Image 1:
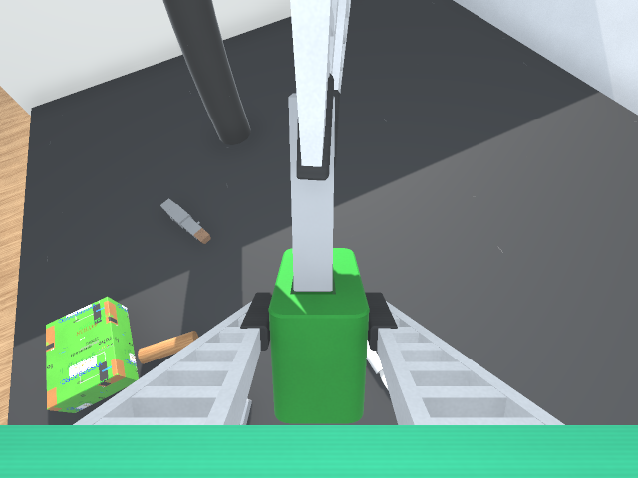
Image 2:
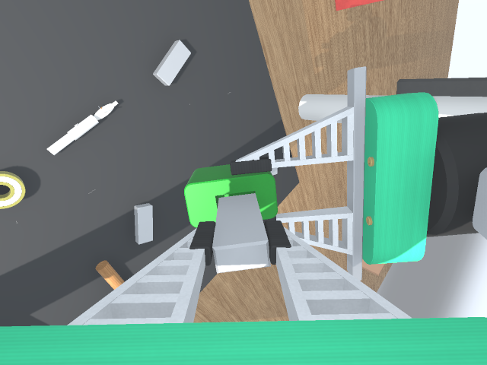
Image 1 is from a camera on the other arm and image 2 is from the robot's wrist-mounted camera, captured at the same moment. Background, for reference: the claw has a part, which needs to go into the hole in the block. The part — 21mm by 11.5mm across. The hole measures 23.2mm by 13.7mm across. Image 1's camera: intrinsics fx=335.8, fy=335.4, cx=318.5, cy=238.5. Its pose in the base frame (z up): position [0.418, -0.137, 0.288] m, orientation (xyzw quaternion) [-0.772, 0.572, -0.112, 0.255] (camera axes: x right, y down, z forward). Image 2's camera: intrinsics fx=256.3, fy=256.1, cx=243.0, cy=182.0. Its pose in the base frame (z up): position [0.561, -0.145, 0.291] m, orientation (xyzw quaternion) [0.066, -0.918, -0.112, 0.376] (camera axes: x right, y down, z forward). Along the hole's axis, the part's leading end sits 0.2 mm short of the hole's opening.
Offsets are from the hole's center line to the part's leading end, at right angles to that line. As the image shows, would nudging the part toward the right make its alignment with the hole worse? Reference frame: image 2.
Yes
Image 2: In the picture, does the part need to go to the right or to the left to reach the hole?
It needs to go to the left.
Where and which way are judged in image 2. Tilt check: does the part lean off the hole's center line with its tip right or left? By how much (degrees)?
0°
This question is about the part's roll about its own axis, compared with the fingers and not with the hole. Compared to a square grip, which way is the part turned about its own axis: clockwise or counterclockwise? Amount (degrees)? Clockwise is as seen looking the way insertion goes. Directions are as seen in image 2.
6° counterclockwise
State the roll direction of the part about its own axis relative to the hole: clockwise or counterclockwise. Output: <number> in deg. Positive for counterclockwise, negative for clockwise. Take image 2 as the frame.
0
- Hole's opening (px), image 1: [313, 277]
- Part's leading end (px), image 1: [313, 278]
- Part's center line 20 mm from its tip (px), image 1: [313, 219]
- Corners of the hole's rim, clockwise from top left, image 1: [295, 263], [332, 263], [335, 294], [290, 294]
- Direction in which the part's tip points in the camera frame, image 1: [0.00, 0.95, 0.32]
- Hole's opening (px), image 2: [236, 204]
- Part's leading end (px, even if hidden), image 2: [238, 204]
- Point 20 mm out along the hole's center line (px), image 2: [237, 218]
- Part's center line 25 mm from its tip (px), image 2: [239, 222]
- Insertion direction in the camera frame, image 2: [-0.05, -0.29, 0.96]
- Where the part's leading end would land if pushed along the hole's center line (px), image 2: [238, 204]
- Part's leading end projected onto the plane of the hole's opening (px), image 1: [313, 278]
